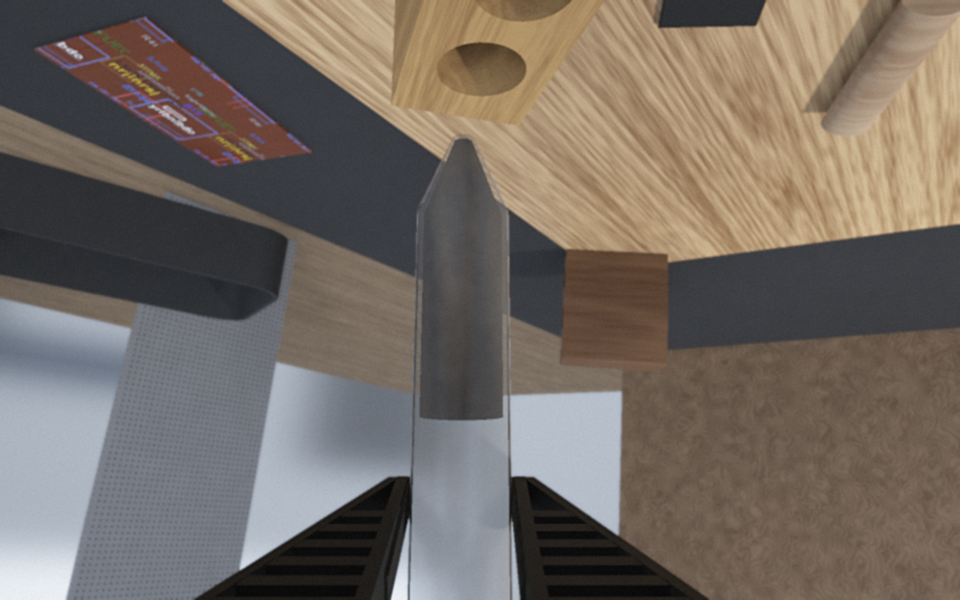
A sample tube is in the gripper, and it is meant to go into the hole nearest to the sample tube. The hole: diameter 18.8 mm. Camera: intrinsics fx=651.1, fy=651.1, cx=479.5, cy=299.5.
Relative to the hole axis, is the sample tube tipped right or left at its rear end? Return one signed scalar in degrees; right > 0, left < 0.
0

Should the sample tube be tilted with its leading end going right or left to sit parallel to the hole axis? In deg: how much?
0 degrees

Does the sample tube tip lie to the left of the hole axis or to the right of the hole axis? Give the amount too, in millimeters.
4 mm left

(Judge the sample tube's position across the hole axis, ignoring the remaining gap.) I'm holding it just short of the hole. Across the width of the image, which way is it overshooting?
To the left.

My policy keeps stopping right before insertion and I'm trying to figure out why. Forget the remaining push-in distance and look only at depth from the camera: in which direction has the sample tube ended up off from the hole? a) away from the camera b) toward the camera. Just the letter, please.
a

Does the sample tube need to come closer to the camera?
Yes.
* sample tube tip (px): (463, 139)
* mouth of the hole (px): (481, 71)
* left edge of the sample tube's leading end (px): (452, 139)
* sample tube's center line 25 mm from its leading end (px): (462, 255)
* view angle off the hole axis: 56 degrees
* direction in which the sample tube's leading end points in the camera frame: [0.00, -0.97, 0.26]
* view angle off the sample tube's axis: 61 degrees
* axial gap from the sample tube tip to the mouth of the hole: 15 mm
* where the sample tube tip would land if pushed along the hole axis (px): (463, 74)
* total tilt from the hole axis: 0 degrees
